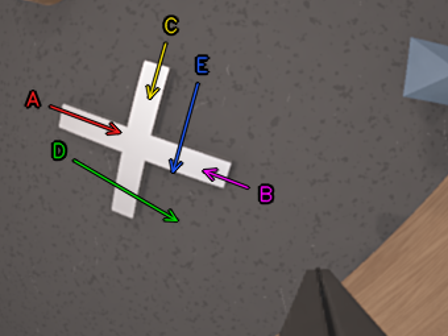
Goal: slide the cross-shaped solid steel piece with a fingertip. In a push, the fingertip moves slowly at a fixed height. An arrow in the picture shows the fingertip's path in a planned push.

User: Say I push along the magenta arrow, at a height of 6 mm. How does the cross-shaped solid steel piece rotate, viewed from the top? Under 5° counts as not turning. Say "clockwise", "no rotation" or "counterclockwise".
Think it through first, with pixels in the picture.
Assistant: The push goes from (247, 187) to (204, 170).
In the picture, it goes mostly left.
The center of mass is at (138, 142).
The push's line passes through the center of mass.
Pushing left, through the center of mass, slides it with almost no turn.
Answer: no rotation
